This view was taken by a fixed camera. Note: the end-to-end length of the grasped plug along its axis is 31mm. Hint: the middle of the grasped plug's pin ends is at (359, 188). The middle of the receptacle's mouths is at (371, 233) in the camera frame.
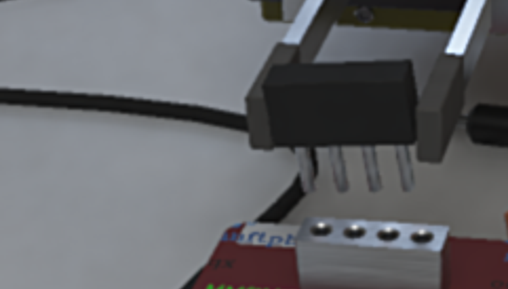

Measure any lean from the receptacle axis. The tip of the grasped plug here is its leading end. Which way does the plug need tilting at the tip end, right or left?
Left

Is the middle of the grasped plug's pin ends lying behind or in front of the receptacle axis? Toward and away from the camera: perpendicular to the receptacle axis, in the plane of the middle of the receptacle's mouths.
Behind

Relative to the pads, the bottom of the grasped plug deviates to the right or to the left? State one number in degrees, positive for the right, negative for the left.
6

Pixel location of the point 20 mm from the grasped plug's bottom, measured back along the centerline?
(344, 115)

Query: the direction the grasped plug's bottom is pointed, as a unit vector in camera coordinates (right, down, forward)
[0.18, 0.75, 0.64]

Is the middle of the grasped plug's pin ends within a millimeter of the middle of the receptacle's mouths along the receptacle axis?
No

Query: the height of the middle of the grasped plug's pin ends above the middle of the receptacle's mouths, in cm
0.6

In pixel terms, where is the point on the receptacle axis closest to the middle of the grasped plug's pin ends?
(370, 211)

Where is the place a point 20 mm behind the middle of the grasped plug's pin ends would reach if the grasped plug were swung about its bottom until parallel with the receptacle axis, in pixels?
(353, 112)

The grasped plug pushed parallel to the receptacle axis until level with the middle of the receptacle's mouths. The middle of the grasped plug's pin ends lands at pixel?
(360, 210)

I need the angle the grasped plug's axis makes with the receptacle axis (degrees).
6
